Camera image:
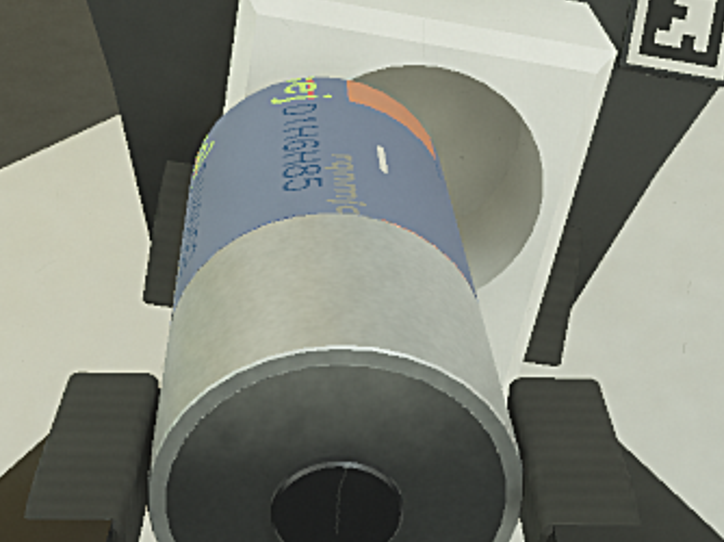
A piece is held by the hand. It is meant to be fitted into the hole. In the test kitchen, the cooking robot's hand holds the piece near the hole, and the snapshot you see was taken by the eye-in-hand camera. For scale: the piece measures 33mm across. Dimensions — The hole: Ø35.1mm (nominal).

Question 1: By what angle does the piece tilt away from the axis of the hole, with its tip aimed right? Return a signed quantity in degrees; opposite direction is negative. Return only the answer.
-3
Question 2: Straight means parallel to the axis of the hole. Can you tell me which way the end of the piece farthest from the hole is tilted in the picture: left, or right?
Right
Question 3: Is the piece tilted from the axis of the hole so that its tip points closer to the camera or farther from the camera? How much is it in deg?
closer, 1°
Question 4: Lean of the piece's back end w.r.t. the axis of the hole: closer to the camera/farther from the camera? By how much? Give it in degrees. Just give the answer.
farther, 1°
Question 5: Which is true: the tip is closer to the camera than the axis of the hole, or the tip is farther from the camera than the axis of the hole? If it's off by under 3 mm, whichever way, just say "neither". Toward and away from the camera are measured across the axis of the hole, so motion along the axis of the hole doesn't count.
neither
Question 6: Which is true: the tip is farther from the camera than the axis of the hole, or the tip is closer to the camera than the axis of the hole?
closer
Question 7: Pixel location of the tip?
[317, 196]
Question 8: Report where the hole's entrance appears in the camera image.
[410, 193]
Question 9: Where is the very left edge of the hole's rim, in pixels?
[278, 198]
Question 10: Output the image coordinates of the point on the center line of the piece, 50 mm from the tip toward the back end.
[332, 429]
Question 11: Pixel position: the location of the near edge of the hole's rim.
[408, 65]
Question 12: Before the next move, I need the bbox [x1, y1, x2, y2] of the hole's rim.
[277, 65, 542, 307]
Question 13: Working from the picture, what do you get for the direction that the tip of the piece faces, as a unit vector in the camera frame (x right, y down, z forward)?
[-0.04, -0.53, 0.85]
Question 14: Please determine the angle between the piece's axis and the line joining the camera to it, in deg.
26°
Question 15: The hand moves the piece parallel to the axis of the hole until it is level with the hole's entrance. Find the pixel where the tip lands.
[317, 190]
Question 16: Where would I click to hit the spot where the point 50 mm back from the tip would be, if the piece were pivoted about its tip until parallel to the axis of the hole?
[308, 420]
